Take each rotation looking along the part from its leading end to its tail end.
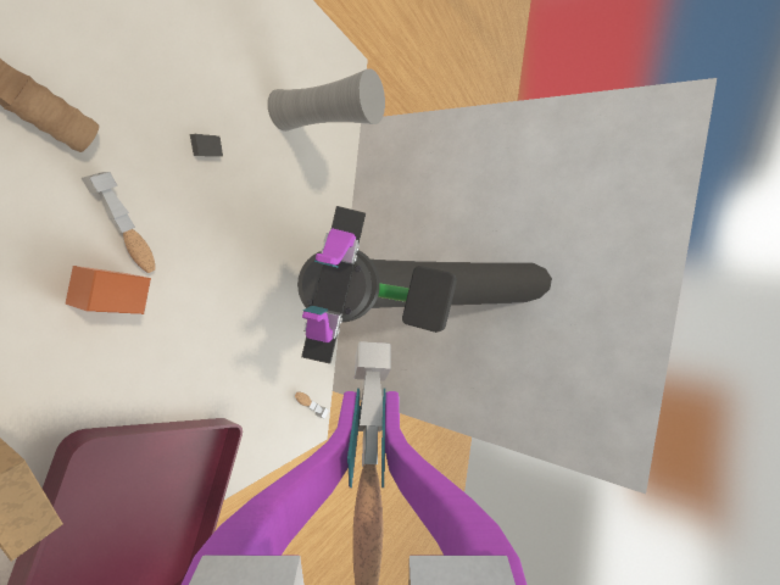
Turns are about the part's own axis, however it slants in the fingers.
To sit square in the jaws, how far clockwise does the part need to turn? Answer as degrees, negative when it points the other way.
10
